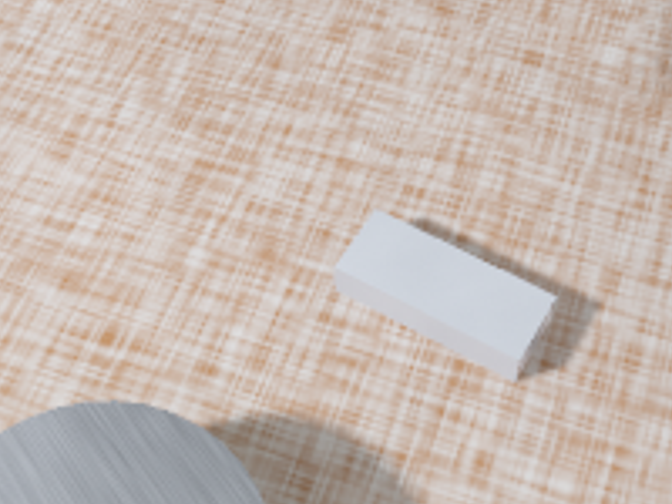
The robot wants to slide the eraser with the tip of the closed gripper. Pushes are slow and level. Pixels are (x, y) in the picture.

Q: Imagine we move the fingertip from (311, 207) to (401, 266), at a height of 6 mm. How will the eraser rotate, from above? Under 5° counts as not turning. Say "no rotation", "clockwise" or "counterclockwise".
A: no rotation

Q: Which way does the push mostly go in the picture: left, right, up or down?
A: right
